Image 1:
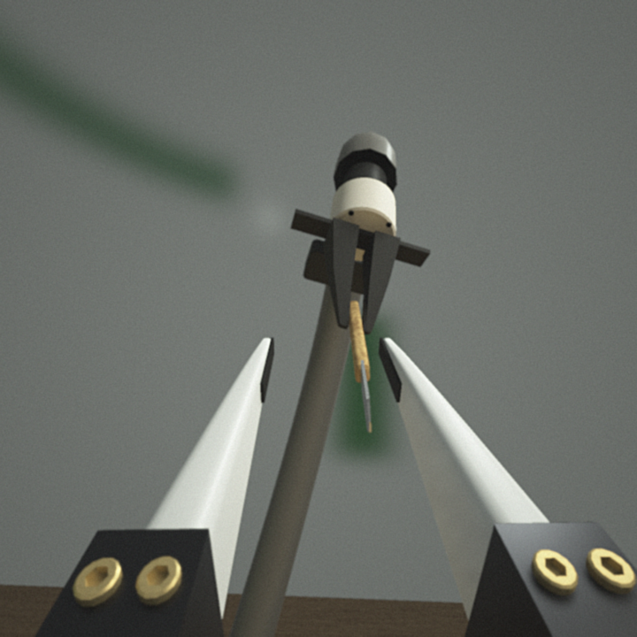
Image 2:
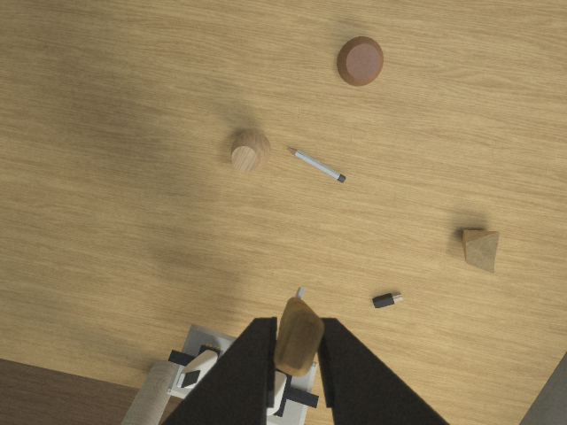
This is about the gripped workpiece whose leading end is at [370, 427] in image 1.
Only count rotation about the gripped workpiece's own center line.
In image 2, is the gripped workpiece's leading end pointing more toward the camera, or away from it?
away

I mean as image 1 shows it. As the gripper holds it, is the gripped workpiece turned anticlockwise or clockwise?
anticlockwise

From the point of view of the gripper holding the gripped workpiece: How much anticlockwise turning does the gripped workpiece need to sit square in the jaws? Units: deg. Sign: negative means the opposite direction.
22

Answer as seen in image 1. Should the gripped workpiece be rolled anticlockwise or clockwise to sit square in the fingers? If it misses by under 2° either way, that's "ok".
clockwise

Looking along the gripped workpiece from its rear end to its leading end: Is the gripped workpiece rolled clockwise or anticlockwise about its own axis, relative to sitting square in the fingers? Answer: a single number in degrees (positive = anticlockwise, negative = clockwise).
-22
